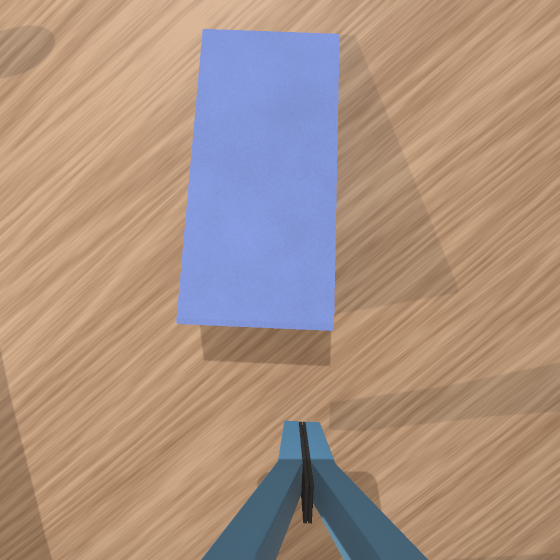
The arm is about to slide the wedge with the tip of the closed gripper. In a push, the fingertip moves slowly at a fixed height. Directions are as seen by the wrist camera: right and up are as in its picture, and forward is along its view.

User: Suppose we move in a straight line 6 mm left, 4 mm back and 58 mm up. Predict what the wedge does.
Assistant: It slides along with almost no turn.

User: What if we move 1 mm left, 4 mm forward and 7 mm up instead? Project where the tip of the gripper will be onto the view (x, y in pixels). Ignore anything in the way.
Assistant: (298, 412)

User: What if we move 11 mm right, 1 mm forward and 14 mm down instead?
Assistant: (331, 469)
